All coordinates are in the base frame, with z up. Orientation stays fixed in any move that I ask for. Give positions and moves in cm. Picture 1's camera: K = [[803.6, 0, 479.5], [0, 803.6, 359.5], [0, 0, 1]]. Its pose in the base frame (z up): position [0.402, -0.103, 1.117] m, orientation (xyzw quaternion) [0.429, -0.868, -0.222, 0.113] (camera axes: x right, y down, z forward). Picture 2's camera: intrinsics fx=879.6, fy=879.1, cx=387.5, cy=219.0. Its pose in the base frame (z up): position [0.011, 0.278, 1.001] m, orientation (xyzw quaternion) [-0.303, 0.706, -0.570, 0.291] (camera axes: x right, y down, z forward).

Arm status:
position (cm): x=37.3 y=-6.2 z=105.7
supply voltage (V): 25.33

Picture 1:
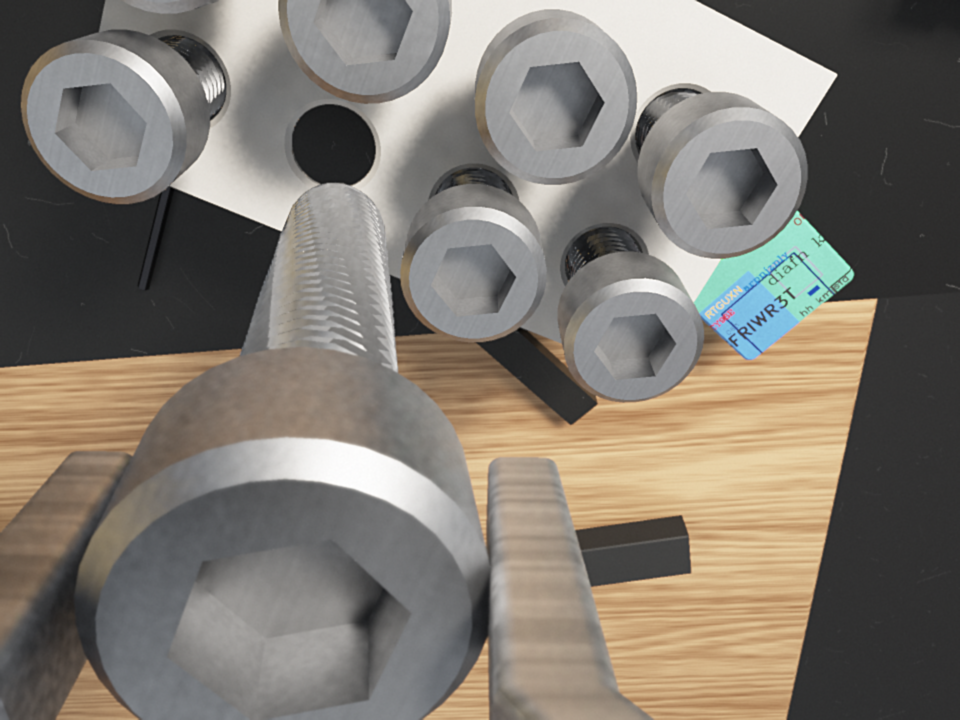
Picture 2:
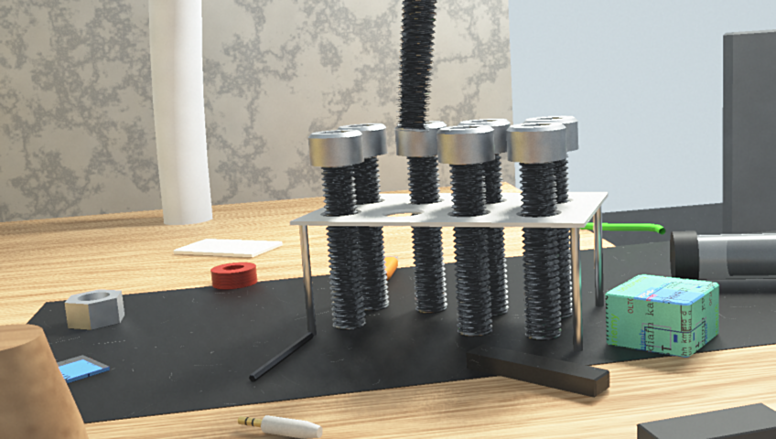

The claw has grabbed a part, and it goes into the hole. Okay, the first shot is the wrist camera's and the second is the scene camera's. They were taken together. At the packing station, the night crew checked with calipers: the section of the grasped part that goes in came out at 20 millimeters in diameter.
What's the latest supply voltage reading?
25.33 V
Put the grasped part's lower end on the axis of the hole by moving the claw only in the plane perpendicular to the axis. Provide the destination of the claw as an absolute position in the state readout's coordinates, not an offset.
x=38.1 y=-5.9 z=105.7
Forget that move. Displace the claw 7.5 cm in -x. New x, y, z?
x=29.8 y=-6.2 z=105.7
